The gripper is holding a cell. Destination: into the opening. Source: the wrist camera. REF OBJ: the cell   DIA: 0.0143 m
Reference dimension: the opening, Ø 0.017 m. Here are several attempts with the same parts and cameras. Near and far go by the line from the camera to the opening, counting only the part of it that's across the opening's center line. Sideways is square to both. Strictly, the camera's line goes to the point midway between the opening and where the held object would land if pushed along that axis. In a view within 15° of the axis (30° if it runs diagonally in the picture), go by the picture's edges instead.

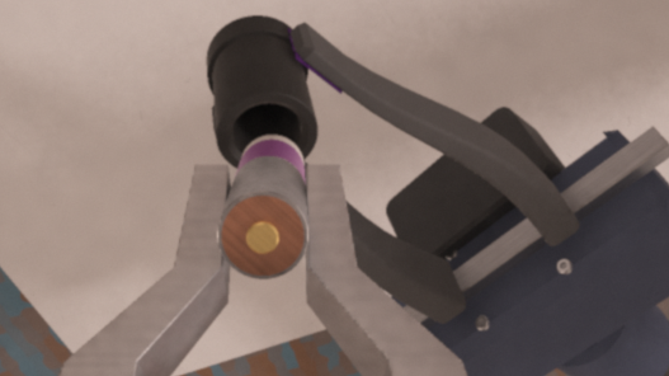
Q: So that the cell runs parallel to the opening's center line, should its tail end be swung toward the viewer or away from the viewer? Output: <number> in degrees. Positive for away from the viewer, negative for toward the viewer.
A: 27
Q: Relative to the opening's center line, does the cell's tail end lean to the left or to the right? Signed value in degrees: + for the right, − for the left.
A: -4
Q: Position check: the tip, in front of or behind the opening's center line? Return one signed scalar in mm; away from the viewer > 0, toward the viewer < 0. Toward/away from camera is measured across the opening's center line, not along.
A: -0.3
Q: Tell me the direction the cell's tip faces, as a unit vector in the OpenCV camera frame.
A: [0.00, -0.12, 0.99]

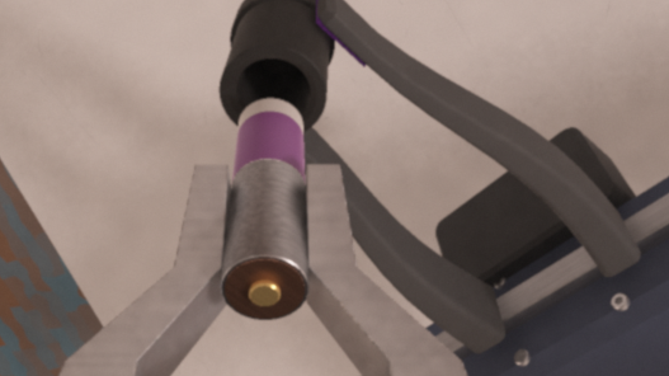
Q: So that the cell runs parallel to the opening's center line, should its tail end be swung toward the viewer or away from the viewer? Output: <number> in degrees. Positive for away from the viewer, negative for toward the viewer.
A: 0
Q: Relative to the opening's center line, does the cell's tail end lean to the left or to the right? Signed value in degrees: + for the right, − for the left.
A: 4
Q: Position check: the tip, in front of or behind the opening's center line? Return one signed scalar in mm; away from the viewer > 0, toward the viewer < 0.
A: 4.2
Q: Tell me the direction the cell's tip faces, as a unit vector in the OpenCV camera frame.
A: [-0.01, -0.49, 0.87]

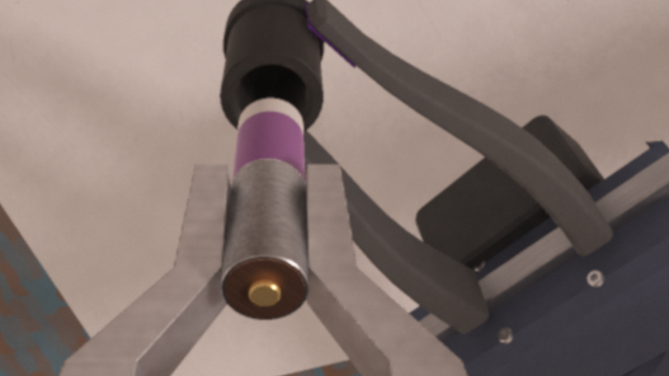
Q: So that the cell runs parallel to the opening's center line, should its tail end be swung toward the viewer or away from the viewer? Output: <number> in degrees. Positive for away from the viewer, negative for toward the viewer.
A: 0
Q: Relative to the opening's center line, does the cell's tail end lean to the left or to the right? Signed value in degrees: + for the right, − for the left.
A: 0
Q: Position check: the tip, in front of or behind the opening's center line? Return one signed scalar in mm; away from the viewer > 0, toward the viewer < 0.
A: 0.0
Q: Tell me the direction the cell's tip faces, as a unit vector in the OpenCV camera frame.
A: [-0.01, -0.49, 0.87]

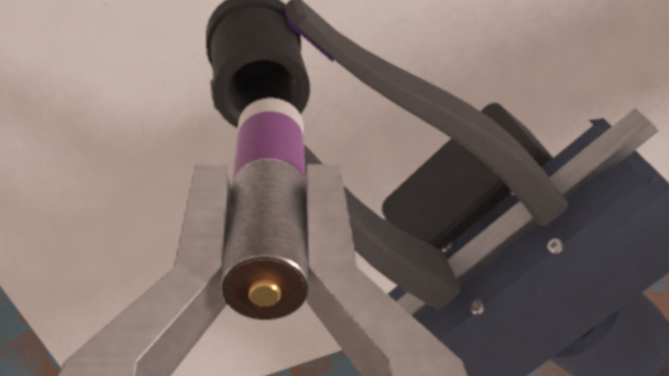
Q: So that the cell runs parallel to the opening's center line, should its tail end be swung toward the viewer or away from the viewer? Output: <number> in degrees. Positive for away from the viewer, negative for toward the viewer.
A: 0
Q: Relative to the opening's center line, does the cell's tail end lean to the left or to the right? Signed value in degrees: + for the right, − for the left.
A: -7
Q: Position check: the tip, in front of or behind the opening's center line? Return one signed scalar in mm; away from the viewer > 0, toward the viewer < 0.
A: -3.7
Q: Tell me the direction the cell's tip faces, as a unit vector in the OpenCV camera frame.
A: [-0.01, -0.49, 0.87]

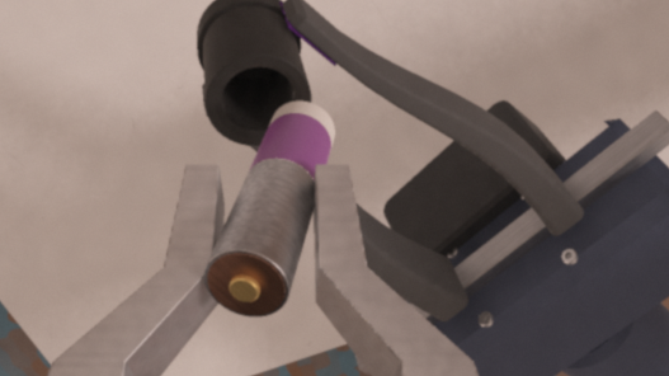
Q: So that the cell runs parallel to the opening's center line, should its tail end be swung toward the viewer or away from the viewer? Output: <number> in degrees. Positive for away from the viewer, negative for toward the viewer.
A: 5
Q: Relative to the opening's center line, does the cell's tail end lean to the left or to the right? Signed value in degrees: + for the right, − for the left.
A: -18
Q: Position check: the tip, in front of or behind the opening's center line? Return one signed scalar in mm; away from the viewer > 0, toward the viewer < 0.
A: 3.3
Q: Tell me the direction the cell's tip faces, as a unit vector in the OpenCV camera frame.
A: [0.20, -0.47, 0.86]

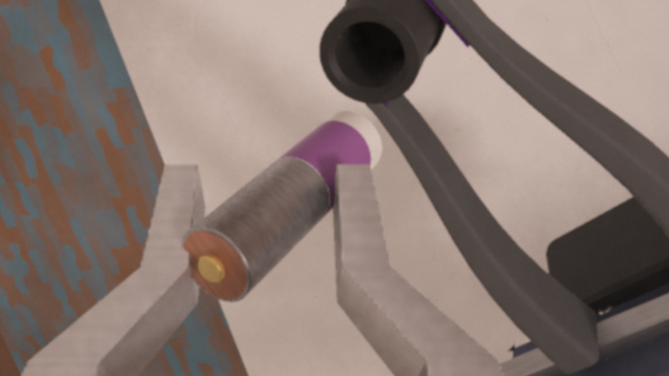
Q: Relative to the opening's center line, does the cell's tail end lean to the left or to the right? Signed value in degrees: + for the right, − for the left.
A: -11
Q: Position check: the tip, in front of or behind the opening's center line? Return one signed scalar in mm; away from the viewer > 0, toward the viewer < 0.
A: 9.3
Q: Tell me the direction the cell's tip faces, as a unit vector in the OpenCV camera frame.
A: [0.52, -0.37, 0.77]

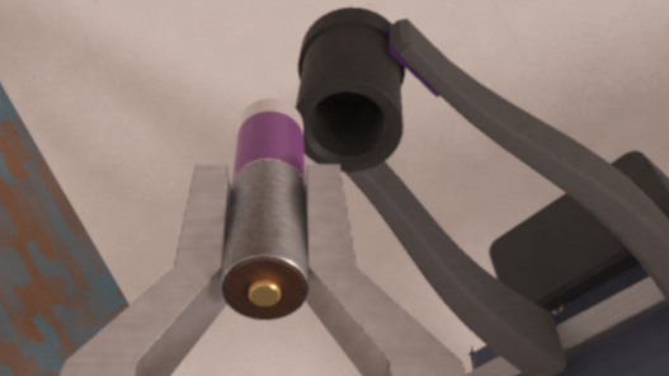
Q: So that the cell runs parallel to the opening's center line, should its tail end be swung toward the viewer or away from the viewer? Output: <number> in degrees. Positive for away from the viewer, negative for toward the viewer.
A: 1
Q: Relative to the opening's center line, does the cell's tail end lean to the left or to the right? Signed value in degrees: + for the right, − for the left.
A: 6
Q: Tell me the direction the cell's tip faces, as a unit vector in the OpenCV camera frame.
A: [-0.01, -0.49, 0.87]
